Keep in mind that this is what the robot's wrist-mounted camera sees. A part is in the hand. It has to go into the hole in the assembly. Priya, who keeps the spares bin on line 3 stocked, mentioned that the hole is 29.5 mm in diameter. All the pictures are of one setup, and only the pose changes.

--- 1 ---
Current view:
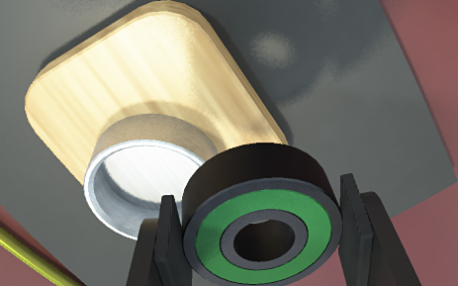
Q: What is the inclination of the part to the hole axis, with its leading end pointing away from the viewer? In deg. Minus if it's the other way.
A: 1.5

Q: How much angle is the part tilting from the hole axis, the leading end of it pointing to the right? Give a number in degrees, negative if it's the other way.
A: -3.4
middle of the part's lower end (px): [256, 203]
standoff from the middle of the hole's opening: 19 mm

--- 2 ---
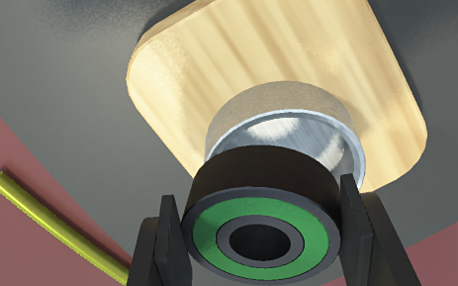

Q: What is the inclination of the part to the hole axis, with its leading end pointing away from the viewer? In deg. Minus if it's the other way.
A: -3.7

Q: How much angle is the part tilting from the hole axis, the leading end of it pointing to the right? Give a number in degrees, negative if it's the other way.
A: 8.9
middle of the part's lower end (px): [265, 200]
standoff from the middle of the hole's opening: 7 mm

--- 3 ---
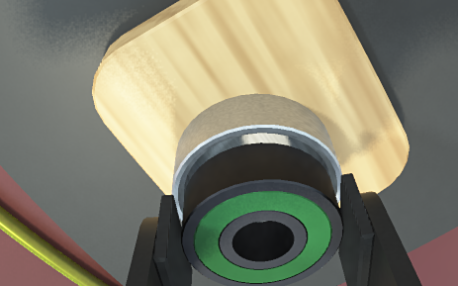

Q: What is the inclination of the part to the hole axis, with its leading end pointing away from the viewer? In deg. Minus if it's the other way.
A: 0.0

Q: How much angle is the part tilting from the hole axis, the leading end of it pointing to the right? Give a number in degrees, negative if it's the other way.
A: 0.0
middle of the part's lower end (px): [259, 202]
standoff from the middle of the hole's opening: 2 mm
